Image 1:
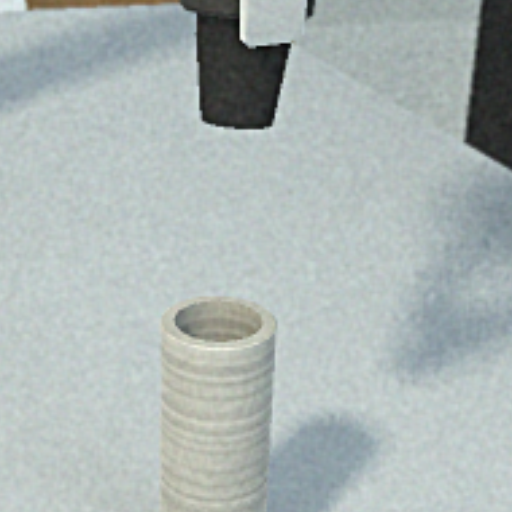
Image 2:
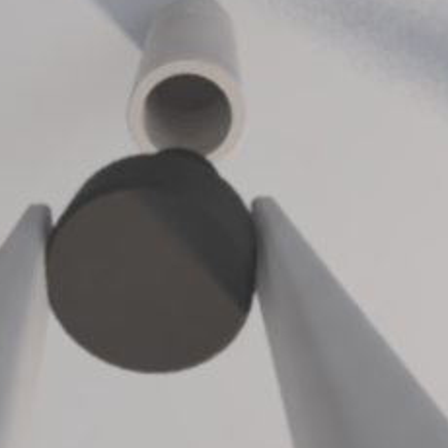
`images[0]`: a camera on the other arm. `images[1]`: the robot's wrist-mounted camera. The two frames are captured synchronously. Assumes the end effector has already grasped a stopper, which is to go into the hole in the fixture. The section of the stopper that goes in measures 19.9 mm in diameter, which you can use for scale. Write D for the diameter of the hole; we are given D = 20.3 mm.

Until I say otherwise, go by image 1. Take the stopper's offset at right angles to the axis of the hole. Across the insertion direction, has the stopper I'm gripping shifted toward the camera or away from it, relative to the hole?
It has shifted away from the camera.
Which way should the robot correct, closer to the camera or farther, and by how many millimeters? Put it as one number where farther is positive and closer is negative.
-1.2 mm
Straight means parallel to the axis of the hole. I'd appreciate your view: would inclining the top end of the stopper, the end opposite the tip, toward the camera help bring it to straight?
Yes
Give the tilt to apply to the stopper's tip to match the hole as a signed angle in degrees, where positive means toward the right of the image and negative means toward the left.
+2.9°
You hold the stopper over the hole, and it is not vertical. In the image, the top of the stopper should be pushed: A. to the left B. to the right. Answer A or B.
A
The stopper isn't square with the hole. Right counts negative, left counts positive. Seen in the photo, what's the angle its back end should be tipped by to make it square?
2.9°
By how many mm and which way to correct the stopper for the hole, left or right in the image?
2.7 mm left
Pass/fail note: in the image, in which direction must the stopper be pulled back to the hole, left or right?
Left
